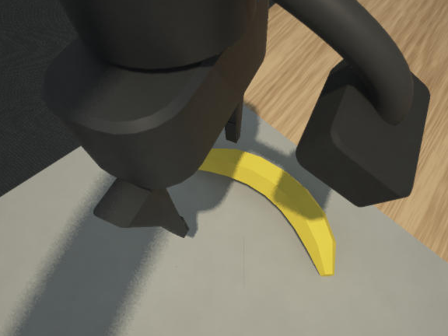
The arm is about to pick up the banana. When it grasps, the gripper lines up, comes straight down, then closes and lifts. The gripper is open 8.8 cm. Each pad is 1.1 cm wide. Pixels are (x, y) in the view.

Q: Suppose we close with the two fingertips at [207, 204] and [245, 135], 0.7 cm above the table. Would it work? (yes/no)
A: yes
